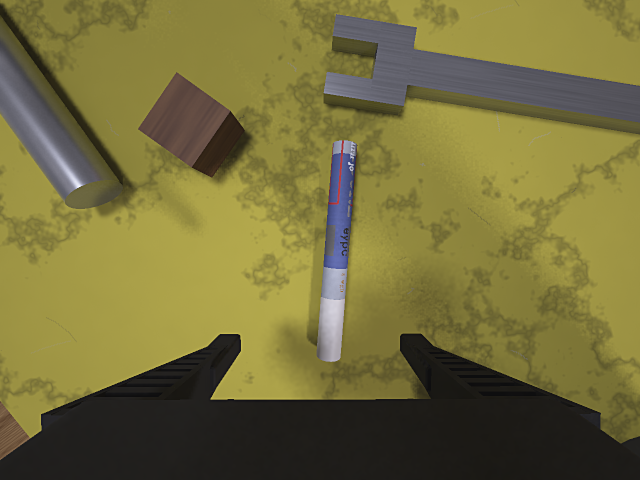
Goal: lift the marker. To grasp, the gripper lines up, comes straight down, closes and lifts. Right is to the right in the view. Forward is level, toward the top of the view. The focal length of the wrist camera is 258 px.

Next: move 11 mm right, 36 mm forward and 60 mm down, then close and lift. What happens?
It's held firmly, and lifts cleanly.

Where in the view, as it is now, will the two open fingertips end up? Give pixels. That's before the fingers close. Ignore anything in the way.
(284, 251) and (388, 250)

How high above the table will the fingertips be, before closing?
7 mm

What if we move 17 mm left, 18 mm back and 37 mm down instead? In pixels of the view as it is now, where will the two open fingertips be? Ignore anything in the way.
(232, 345) and (351, 345)

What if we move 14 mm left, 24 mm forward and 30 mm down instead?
(231, 276) and (357, 276)

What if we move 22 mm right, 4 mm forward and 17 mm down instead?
(295, 321) and (433, 320)

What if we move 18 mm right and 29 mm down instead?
(290, 320) and (416, 319)
